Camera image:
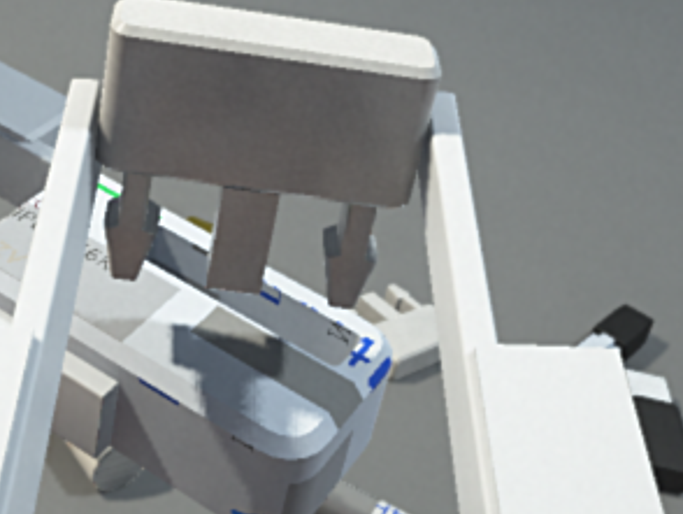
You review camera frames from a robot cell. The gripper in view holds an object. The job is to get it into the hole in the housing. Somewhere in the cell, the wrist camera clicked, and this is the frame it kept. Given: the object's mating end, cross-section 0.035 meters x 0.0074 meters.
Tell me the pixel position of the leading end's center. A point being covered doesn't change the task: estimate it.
x=233, y=276
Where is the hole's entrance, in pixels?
x=241, y=291
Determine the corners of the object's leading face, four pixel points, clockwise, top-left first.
x=115, y=244, x=351, y=275, x=354, y=310, x=109, y=278
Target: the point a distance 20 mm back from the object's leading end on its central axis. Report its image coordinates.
x=257, y=145
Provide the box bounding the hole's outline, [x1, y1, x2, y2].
[123, 222, 364, 369]
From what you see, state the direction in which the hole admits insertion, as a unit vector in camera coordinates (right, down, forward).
[-0.16, 0.84, 0.52]
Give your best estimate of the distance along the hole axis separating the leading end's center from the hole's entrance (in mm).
10
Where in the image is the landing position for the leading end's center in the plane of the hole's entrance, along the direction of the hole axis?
x=222, y=334
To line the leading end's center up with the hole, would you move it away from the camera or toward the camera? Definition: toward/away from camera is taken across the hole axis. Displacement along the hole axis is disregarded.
Away
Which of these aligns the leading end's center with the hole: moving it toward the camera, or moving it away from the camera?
Away
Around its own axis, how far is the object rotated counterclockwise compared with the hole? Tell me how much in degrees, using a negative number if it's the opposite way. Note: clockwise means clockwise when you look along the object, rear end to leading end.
31.4
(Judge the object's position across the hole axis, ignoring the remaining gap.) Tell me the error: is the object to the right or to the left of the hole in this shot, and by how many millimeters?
To the left, 1 millimeter
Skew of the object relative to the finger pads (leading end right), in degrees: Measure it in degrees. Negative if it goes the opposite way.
-7.3
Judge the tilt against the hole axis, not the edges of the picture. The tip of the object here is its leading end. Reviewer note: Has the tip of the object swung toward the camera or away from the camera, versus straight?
The tip has swung 5.2° toward the camera.
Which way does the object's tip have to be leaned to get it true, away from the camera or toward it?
Away
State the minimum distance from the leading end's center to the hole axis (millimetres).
9
